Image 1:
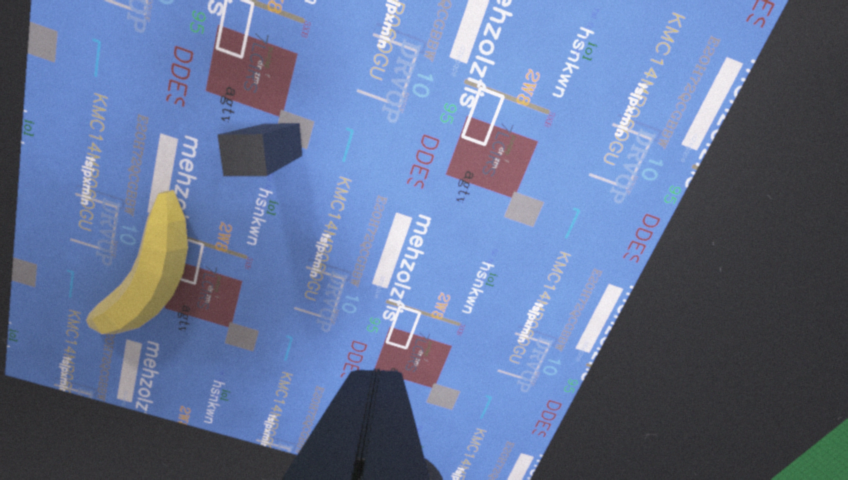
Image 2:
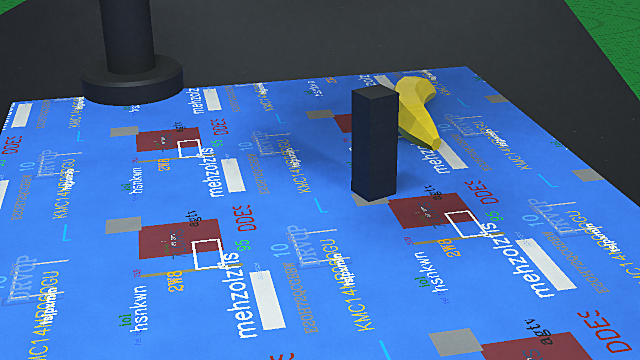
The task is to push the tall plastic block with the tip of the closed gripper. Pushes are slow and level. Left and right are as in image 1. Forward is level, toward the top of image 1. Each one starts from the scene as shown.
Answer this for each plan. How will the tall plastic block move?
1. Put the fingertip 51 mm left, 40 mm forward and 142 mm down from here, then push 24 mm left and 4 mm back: It starts to tip over.
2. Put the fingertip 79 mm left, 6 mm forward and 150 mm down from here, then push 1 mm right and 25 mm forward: It starts to tip over.
